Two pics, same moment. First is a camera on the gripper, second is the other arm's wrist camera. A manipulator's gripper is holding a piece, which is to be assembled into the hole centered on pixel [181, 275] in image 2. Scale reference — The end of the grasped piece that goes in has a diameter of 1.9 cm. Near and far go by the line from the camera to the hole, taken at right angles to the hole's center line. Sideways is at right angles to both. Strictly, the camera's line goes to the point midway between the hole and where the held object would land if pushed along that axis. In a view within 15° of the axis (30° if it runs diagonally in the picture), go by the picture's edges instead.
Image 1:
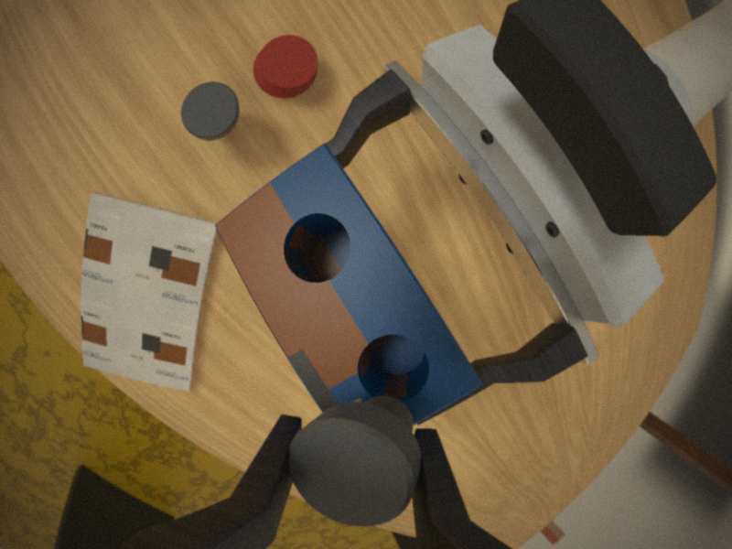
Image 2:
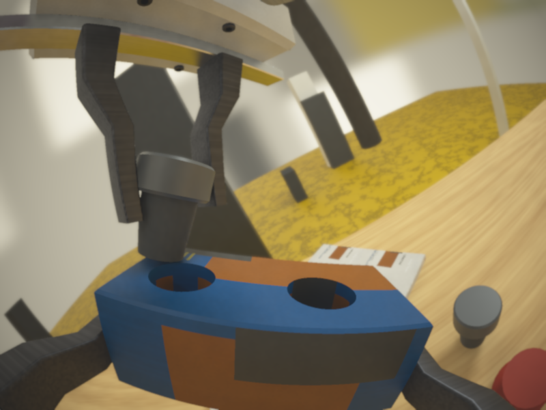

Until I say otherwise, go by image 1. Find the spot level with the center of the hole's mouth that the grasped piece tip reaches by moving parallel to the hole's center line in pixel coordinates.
(385, 419)
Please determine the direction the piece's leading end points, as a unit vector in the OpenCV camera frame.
[0.30, 0.04, 0.95]
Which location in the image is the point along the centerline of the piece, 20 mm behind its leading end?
(362, 455)
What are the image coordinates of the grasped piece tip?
(385, 421)
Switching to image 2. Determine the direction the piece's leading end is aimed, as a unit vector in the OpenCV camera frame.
[-0.20, 0.98, -0.02]
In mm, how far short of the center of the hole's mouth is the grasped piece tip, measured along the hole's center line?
1.5 mm
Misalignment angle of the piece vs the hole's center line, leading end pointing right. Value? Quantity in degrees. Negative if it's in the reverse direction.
-9
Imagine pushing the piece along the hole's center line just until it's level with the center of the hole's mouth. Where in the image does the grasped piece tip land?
(160, 258)
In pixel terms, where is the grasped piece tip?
(160, 254)
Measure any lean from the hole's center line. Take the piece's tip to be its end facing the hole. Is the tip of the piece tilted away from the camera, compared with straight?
No
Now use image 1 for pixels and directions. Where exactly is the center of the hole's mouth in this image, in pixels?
(393, 369)
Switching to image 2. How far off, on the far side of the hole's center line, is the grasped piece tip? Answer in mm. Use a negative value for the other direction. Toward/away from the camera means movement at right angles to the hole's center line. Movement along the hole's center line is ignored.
13.8
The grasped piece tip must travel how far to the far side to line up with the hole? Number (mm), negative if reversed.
-13.8
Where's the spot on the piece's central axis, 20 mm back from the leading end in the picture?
(170, 194)
